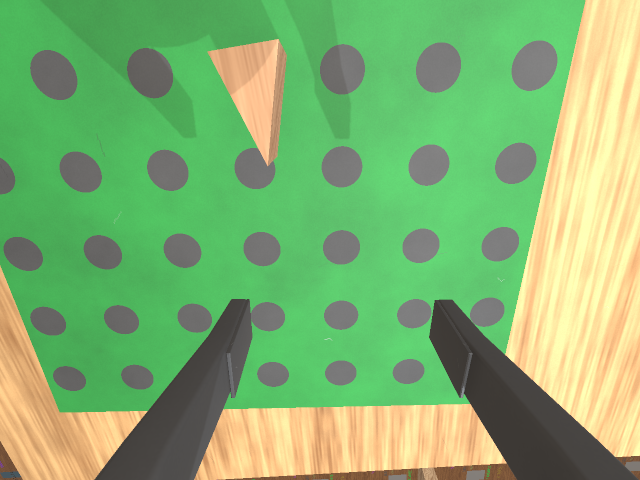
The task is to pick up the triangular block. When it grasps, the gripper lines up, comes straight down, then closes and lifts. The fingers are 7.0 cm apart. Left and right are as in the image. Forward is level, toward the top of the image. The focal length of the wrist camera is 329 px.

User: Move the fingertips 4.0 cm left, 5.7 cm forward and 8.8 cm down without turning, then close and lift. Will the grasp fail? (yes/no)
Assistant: no
